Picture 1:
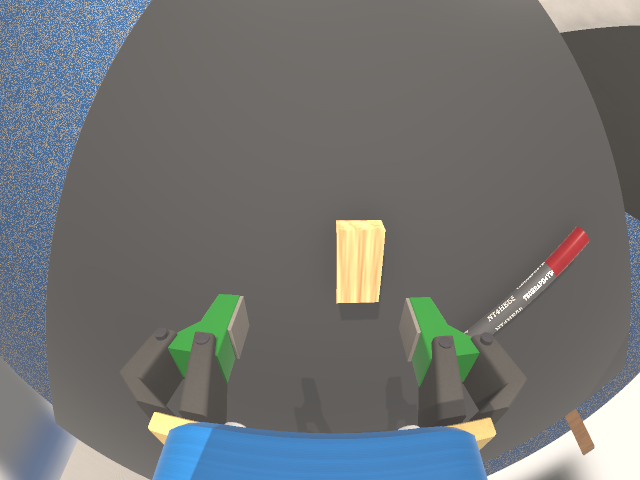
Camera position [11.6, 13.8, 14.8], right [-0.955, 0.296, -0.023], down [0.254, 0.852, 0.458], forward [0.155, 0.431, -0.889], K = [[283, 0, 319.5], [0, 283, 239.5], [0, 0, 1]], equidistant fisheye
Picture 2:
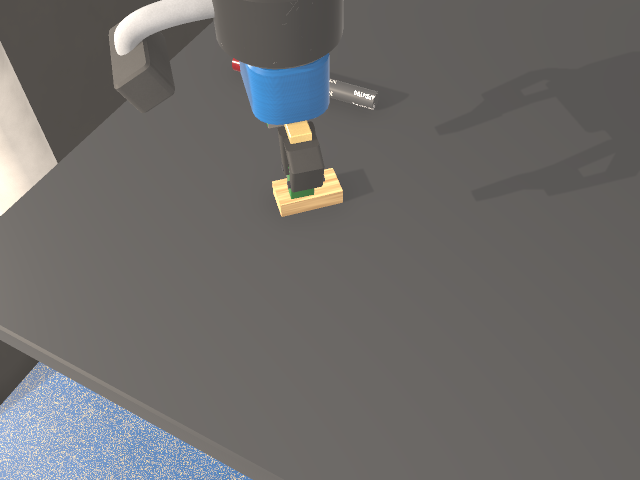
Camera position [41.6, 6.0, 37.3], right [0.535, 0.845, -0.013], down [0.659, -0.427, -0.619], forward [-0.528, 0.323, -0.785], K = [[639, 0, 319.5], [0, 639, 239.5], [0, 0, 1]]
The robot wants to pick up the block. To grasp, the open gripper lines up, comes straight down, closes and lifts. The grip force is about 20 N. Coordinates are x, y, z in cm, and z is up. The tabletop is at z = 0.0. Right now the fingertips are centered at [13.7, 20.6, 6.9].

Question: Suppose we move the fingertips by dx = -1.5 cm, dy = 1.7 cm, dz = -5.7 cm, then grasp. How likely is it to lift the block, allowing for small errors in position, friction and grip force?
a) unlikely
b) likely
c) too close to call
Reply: c

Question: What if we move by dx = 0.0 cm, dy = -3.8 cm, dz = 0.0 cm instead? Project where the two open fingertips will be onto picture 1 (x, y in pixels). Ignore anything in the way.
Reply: [200, 223] and [384, 225]

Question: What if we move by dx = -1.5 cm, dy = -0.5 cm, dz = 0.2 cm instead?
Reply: [277, 296] and [440, 295]
